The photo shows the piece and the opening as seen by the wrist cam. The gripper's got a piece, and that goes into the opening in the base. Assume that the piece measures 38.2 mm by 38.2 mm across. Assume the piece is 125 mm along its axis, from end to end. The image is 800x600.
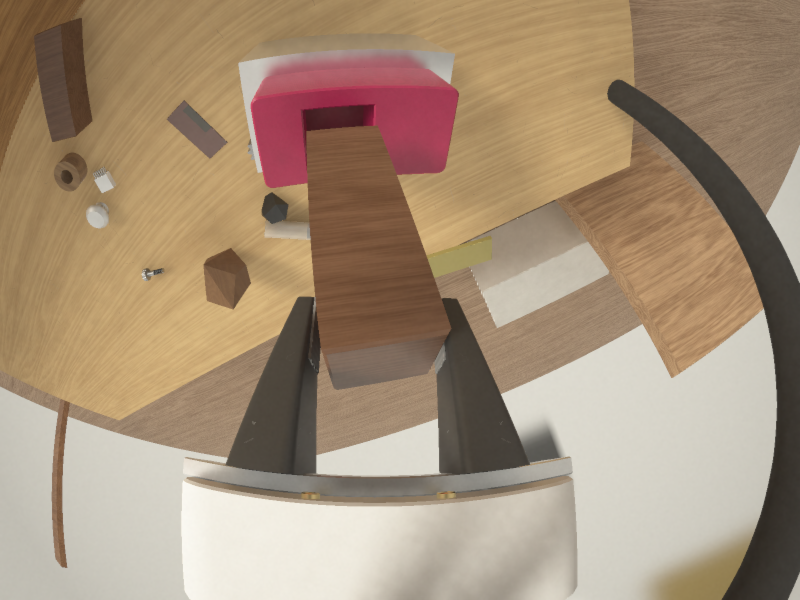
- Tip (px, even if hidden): [342, 155]
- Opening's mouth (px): [339, 138]
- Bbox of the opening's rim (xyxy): [302, 105, 374, 170]
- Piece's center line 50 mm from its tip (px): [353, 212]
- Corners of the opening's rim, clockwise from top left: [302, 110], [374, 105], [372, 164], [308, 170]
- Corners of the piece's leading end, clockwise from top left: [308, 131], [375, 126], [372, 177], [314, 183]
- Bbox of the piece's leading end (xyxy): [308, 126, 375, 183]
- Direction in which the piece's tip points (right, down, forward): [-0.22, -0.84, 0.50]
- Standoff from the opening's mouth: 18.2 mm
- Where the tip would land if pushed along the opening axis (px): [340, 142]
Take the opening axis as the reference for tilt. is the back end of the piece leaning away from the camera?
yes
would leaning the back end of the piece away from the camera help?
no
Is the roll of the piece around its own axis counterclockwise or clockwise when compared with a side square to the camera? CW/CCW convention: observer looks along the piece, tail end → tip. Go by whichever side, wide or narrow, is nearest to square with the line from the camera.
Clockwise
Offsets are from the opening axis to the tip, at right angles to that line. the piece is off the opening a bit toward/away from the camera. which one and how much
away, 2.7 mm
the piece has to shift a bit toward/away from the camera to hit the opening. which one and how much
toward, 2.7 mm
